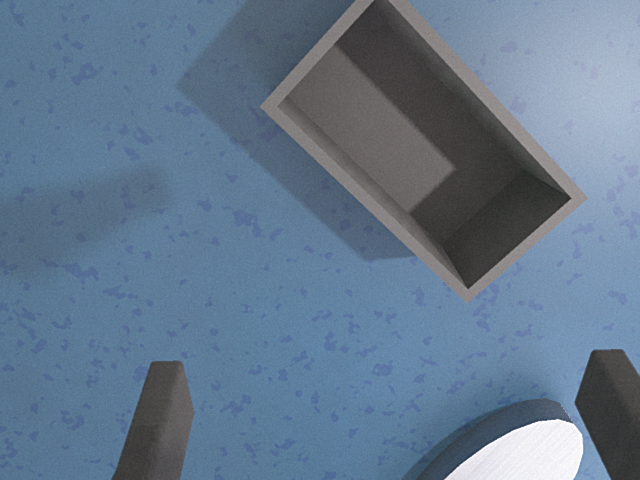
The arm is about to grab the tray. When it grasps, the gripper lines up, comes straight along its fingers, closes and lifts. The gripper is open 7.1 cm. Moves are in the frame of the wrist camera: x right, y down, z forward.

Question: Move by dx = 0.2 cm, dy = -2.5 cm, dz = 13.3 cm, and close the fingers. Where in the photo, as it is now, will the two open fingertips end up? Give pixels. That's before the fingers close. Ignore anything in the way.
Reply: [266, 244] and [437, 239]

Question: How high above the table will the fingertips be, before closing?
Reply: 1.6 cm

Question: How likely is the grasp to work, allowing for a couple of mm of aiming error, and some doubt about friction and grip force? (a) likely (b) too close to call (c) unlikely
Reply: c

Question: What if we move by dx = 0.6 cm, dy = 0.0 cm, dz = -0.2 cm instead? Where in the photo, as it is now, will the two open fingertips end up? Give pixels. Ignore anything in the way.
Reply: [218, 389] and [618, 379]

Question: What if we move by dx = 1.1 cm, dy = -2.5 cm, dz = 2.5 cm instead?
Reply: [263, 248] and [579, 239]

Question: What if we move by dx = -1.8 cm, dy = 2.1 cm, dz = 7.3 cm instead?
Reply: [186, 392] and [415, 386]

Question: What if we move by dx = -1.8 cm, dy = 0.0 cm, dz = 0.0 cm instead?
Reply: [89, 386] and [480, 376]
